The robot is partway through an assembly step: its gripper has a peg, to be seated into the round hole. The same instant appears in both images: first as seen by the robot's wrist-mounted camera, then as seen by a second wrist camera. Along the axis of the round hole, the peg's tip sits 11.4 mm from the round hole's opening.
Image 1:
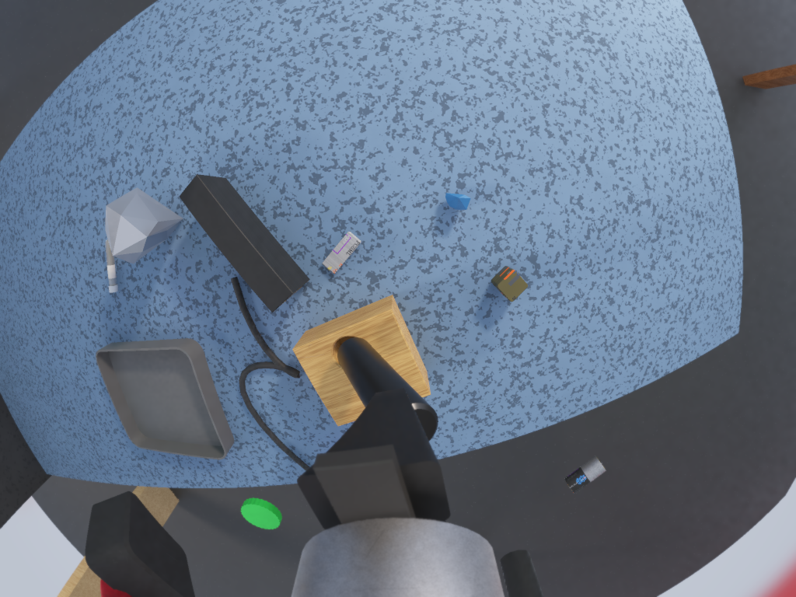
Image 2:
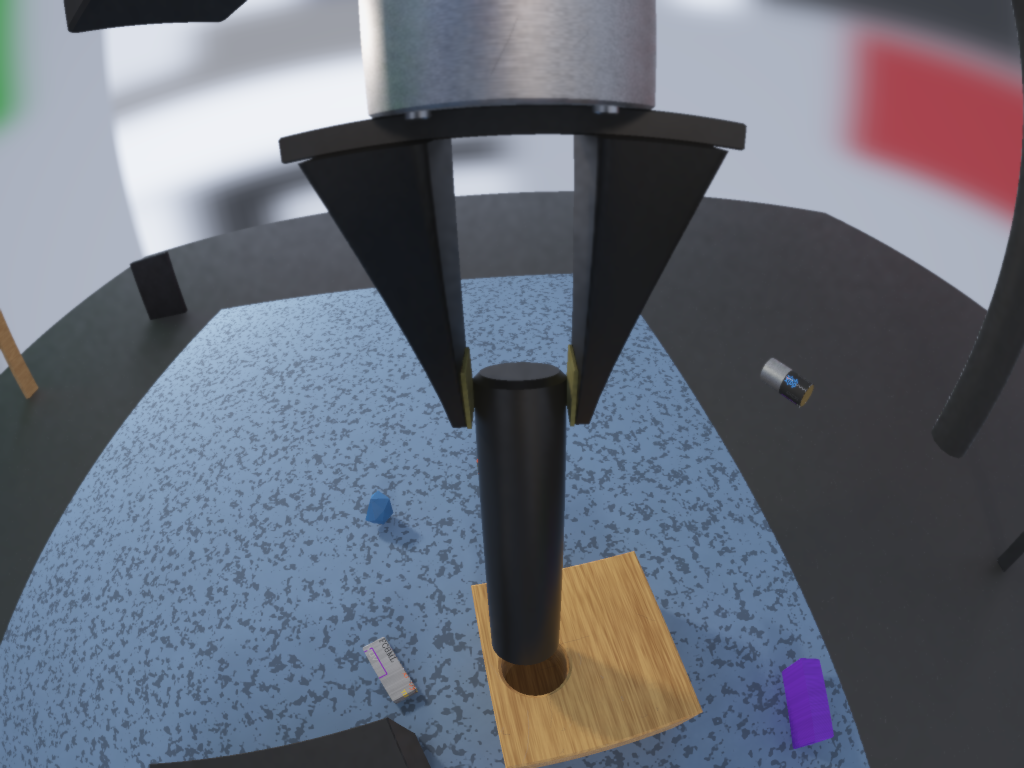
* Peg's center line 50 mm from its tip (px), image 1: (374, 379)
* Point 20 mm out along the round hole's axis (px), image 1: (346, 364)
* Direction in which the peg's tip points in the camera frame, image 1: [-0.36, -0.17, 0.92]

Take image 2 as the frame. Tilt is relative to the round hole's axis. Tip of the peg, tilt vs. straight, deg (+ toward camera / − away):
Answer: 21.5°
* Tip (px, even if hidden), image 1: (354, 353)
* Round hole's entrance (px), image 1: (350, 353)
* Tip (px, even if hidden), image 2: (525, 643)
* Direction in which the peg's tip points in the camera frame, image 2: [0.03, 0.97, 0.26]

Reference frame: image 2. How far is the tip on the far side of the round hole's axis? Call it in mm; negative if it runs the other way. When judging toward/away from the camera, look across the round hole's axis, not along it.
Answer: 5.9

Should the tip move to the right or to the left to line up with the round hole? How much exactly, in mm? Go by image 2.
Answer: Right, 4.2 mm

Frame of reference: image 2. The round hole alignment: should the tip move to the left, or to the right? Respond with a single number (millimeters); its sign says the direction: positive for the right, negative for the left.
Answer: 4.2
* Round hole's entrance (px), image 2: (535, 663)
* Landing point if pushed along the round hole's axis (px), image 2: (525, 651)

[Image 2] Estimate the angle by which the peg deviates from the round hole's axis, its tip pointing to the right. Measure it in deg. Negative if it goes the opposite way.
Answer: 0.6
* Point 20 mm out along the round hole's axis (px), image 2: (535, 649)
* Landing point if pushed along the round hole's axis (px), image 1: (356, 347)

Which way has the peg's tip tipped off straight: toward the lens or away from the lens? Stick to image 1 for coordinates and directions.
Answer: Away from the lens, by 11.2°.
